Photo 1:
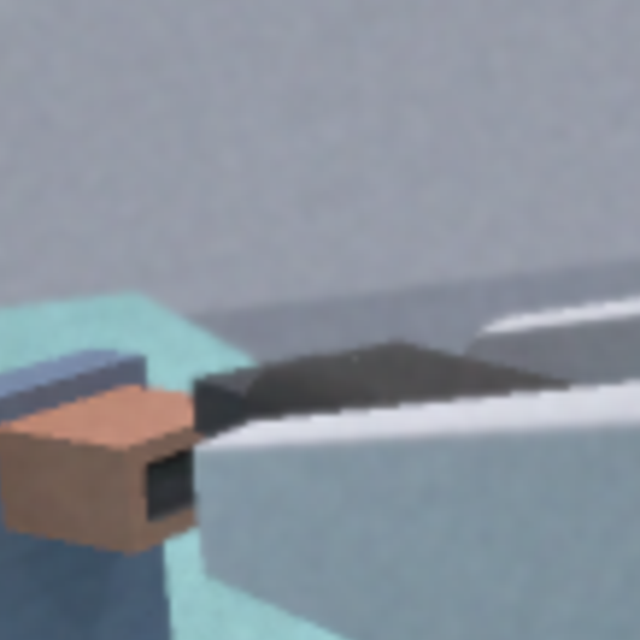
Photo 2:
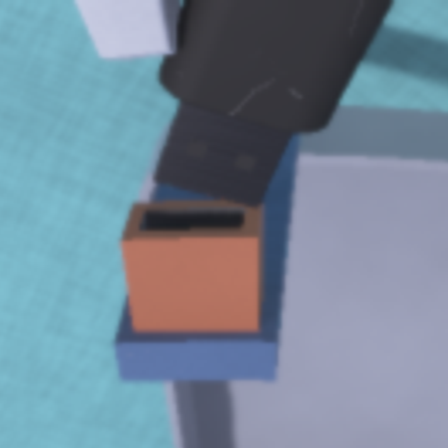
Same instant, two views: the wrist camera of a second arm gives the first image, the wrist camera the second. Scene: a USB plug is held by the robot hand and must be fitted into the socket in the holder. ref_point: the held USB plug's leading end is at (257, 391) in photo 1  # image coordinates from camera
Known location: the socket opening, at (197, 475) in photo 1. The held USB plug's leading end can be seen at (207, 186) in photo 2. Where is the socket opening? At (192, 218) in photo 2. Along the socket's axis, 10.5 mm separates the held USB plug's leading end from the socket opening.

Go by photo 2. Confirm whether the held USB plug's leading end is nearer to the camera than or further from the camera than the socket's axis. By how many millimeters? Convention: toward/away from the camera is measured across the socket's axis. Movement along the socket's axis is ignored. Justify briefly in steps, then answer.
Photo 2: tip at (207, 186), socket at (192, 218)
Photo 1: tip at (257, 391), socket at (197, 475)
Let g be the gap along the axis, d the offset away from photo 2's camera, and s the offset to the right in photo 2
s ≈ 1.9 mm
In photo 2 it looks 3.6 mm out along the axis: 0.84 g + 0.54 d - 0.01 s = 3.6
In photo 1 it looks -7.3 mm across the axis (down is positive): 0.87 d + 0.5 s = -7.3
Solving: g = 10.4 mm, d = -9.5 mm
=> Nearer, 9.5 mm

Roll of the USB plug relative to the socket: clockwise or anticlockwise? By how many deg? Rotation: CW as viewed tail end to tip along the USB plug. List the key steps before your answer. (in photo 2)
Across its tip, its midline runs from (154, 172) to (259, 200)
Matched to the socket, that would run from (154, 172) to (259, 200)
So it's rolled about 0°
=> 0 degrees

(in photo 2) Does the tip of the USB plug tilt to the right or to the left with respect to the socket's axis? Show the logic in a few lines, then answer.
Tip at (207, 186)
20 mm back along its center line: (270, 36)
If it were straight, that would be at (199, 26)
The difference has a component of 70.1 px to the right
At about 10.57 px/mm, that's 70.1 / 10.57 = 6.6 mm
Its tail end leans asin(6.6 / 20) = 19° that way, so its tip points to the left
=> Left

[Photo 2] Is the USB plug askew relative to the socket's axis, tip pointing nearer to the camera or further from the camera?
Further

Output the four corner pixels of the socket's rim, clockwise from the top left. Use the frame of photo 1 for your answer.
(141, 464), (244, 427), (249, 485), (148, 526)

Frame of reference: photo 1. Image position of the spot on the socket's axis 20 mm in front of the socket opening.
(385, 505)

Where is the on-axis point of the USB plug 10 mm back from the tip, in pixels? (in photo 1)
(324, 412)

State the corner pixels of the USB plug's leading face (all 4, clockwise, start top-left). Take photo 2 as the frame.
(157, 162), (261, 190), (257, 210), (151, 183)

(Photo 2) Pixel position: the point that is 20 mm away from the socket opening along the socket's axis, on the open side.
(183, 80)

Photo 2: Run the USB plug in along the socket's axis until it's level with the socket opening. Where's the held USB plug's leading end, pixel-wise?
(211, 258)

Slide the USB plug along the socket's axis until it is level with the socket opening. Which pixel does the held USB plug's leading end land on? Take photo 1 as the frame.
(160, 379)

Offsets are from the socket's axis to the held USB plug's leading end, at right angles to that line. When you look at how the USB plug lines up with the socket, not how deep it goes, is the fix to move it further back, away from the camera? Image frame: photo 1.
Yes

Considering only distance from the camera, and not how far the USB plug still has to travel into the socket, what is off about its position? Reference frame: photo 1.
It is too close to the camera
